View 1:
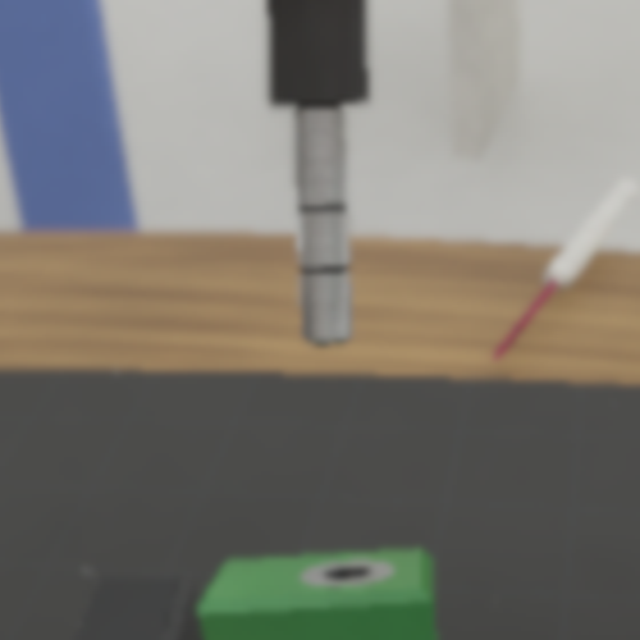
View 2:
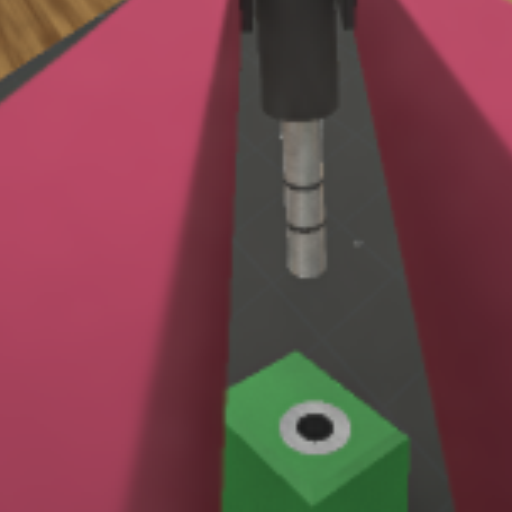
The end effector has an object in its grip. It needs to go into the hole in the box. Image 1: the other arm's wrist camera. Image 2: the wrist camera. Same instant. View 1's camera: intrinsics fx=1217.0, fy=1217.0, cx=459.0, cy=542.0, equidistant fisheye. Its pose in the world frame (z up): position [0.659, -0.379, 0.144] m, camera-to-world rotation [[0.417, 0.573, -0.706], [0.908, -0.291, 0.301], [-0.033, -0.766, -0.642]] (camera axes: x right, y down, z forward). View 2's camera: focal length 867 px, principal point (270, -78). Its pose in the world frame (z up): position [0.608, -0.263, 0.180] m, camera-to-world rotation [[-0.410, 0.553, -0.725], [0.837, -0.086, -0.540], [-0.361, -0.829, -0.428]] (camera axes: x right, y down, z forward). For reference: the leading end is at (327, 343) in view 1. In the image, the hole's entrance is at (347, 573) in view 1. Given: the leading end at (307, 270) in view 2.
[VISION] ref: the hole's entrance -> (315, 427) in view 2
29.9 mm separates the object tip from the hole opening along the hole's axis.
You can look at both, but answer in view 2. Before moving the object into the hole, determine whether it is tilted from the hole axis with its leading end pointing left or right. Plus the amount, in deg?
Right, 2°

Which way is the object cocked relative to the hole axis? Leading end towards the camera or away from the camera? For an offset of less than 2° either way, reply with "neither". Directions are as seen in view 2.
Away

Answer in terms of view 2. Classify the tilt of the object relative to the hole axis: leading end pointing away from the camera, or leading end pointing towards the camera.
Away
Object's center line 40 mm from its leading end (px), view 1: (317, 23)
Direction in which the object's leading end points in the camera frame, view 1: [0.02, 0.95, 0.30]
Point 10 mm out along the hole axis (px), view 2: (314, 375)
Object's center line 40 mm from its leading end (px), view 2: (297, 45)
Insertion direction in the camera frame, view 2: [0.02, 0.98, 0.17]
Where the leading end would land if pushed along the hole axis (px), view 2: (309, 429)
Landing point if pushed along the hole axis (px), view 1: (344, 575)
